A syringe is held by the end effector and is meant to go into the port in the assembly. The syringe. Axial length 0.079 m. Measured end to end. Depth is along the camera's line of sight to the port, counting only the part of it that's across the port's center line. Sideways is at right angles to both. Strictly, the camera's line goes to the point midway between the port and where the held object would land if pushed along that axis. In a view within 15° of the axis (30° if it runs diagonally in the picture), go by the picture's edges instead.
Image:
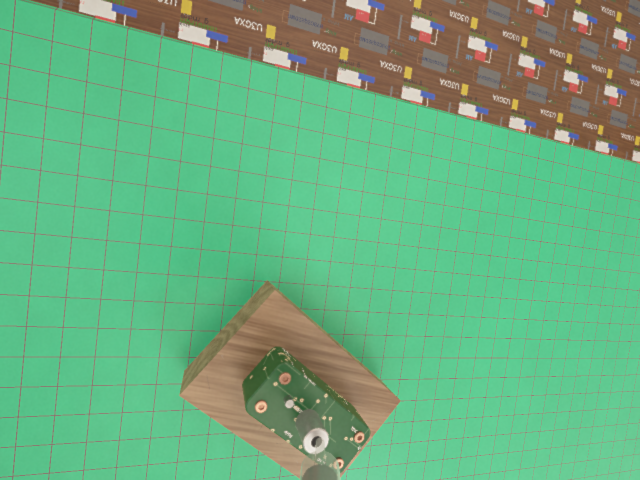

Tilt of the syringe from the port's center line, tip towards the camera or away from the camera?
away
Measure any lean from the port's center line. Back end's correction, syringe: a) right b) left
a
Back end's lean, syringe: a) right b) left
b
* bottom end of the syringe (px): (320, 441)
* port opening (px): (316, 441)
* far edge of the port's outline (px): (318, 446)
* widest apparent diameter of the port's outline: 13 px
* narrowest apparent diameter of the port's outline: 10 px
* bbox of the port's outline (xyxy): [310, 436, 322, 447]
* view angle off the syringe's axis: 31°
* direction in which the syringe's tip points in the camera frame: [0.00, 0.00, 1.00]
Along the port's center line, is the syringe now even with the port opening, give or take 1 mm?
yes
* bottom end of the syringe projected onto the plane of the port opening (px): (319, 440)
